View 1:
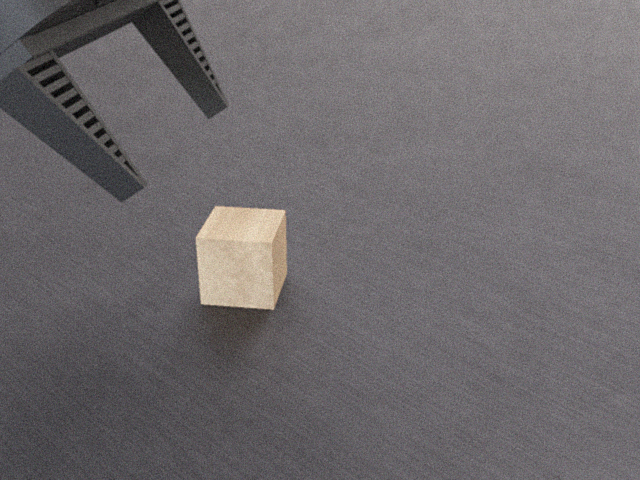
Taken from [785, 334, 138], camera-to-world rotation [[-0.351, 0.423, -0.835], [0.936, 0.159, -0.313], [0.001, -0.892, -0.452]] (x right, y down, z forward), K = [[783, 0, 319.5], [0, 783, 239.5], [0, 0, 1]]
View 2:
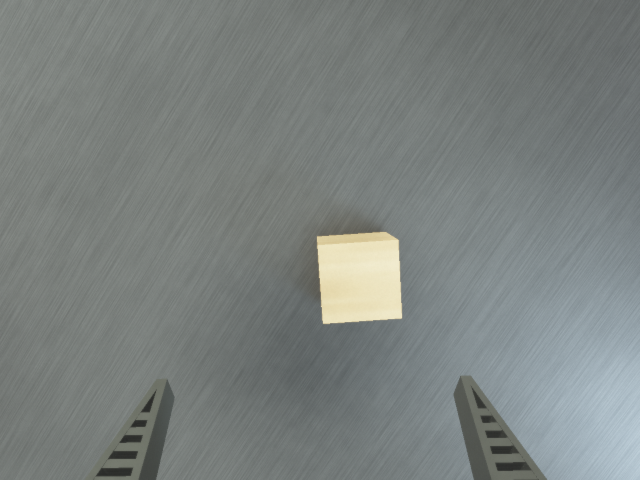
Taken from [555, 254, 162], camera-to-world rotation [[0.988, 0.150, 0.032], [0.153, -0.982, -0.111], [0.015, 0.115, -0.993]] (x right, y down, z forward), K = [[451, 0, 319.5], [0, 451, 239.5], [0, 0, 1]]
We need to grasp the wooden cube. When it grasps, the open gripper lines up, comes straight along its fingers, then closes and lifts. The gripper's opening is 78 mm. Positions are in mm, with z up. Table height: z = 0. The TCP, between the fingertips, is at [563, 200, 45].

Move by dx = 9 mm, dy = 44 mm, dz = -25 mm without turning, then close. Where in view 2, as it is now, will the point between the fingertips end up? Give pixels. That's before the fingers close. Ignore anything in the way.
[362, 225]

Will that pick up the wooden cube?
Yes

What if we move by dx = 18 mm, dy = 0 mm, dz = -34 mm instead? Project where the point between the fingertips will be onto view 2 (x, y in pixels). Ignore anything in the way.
[365, 351]

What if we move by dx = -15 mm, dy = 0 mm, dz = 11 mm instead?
[253, 396]

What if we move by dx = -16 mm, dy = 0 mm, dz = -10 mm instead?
[262, 364]
